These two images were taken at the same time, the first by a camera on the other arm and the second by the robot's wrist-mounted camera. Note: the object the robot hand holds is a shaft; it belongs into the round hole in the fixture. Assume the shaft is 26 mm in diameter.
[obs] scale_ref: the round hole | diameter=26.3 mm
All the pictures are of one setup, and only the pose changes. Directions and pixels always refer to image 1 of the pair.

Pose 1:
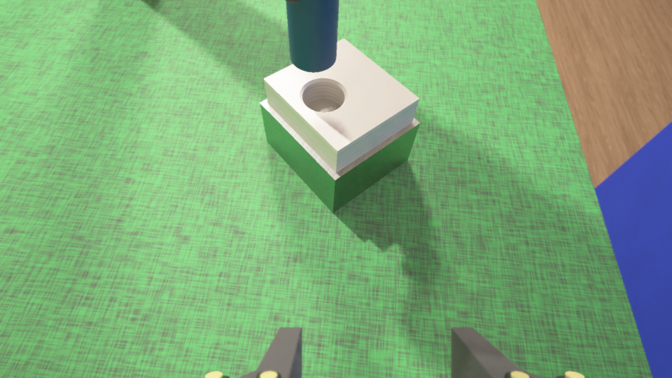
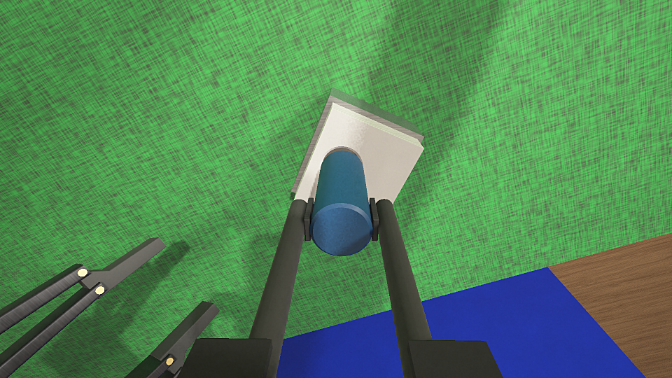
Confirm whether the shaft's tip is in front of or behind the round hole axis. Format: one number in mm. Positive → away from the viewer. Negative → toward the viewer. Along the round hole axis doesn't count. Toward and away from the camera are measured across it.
3.9

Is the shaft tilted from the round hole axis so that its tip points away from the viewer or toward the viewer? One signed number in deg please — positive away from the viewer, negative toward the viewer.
0

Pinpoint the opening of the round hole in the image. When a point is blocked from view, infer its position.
(323, 94)

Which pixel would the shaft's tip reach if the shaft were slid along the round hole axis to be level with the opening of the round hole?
(313, 90)

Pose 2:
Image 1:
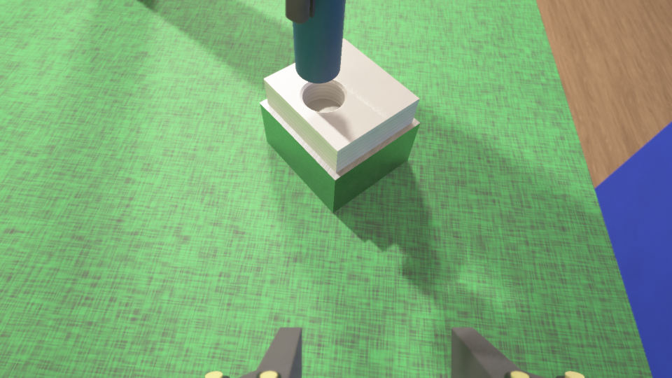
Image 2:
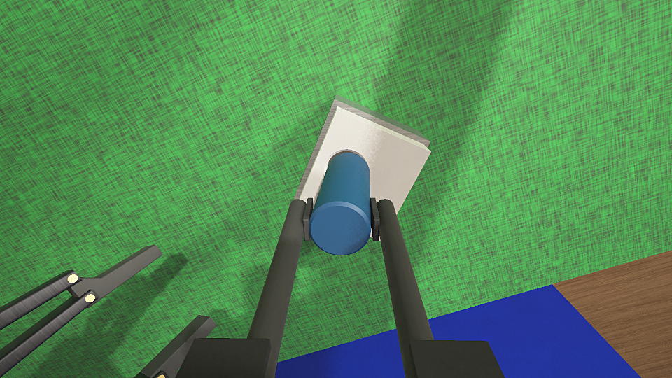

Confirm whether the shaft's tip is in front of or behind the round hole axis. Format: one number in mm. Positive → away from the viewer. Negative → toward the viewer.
3.2

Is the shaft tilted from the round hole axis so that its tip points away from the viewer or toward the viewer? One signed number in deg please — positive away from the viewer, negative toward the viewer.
5

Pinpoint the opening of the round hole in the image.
(323, 94)

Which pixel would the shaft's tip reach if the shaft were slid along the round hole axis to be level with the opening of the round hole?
(317, 91)
